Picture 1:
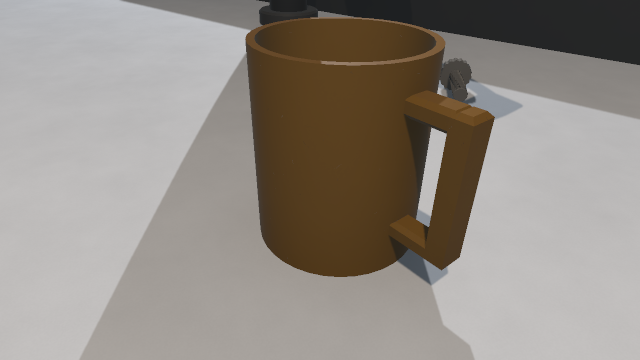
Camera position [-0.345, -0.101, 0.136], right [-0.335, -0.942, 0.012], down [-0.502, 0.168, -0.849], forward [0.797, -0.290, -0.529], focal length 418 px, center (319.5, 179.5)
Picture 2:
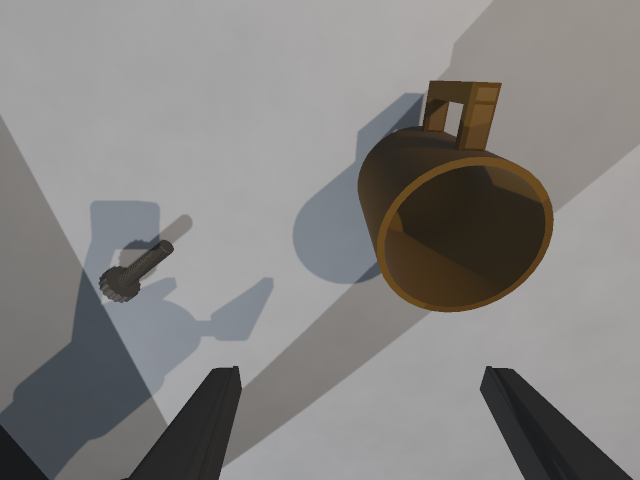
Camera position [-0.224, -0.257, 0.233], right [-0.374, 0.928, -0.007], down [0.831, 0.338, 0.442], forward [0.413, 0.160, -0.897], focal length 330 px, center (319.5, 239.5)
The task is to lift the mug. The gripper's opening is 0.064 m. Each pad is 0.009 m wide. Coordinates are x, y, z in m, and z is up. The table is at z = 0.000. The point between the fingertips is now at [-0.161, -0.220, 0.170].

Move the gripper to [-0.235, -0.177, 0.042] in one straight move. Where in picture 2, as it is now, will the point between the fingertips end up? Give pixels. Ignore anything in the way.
[467, 115]

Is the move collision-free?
No

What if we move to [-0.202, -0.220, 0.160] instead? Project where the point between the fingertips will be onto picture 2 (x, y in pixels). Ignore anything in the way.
[428, 233]

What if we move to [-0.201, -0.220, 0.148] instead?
[413, 215]

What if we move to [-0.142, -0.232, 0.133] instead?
[302, 323]

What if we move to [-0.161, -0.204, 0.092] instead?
[375, 255]
